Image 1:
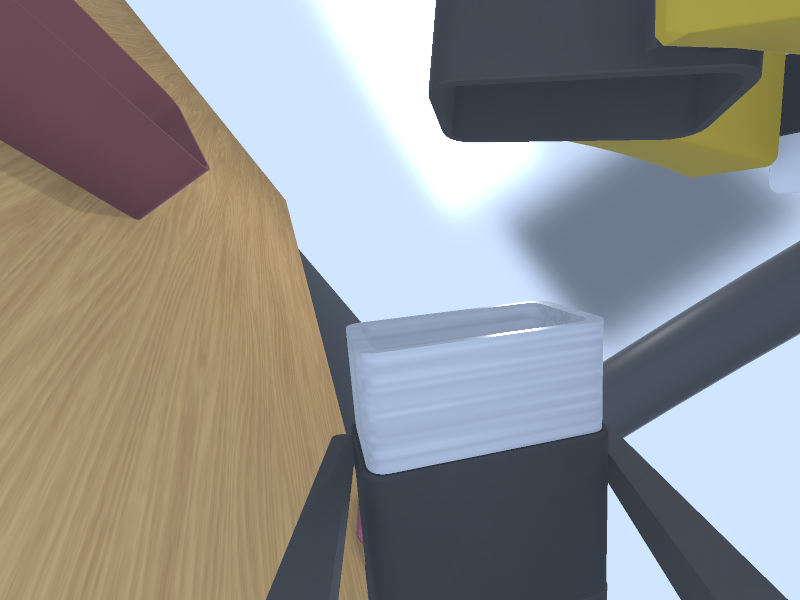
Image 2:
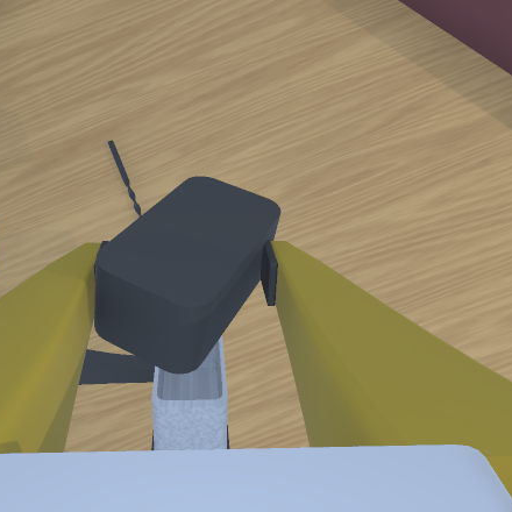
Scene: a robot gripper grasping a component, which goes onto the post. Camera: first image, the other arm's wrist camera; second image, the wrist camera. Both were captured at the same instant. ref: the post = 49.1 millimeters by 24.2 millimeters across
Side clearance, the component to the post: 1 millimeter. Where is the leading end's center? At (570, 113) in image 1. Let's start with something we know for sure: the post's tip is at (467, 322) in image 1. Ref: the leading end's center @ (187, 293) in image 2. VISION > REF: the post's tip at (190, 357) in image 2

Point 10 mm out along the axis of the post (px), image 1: (465, 274)
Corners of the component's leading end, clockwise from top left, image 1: (421, 82), (781, 62), (695, 139), (446, 143)
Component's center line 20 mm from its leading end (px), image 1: (579, 13)
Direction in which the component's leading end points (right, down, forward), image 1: [-0.08, 1.00, 0.01]
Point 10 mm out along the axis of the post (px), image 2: (189, 334)
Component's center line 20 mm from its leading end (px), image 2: (196, 236)
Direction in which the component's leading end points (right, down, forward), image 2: [-0.13, 0.81, 0.57]
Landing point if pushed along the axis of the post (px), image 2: (189, 405)
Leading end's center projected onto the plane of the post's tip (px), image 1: (571, 308)
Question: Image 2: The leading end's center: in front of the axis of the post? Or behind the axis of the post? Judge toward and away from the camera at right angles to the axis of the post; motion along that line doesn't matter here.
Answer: In front
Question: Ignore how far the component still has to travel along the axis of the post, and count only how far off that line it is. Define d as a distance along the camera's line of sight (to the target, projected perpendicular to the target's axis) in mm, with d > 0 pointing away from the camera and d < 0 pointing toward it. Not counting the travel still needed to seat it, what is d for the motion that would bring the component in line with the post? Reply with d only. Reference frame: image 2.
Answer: 24.1
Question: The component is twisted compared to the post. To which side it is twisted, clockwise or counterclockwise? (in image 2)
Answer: Clockwise
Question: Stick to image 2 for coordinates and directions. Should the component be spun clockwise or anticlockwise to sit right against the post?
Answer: anticlockwise
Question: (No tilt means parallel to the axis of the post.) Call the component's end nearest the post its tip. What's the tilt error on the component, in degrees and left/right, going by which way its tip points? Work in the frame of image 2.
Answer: 7° left
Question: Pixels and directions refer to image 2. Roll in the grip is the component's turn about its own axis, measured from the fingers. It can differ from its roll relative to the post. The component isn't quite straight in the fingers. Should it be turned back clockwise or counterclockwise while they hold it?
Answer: It should be turned back counterclockwise, 29 degrees.
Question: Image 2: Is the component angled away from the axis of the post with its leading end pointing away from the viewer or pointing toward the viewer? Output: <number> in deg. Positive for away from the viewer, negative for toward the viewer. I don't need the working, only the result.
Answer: 11
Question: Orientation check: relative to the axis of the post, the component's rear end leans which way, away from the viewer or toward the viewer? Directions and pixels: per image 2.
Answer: Toward
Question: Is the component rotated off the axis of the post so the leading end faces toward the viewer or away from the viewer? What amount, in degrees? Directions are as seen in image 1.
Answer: Toward, 12°
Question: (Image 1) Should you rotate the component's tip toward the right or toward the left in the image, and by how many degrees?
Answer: Toward the right, 6°
